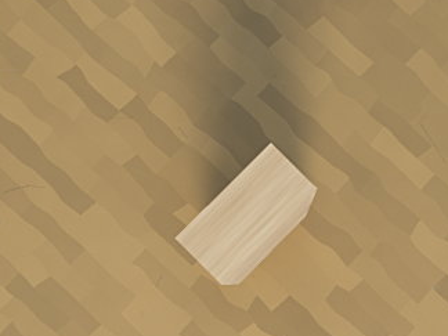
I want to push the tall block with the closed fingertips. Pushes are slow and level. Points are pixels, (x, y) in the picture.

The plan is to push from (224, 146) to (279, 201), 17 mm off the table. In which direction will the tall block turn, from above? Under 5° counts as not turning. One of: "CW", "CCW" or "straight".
CW
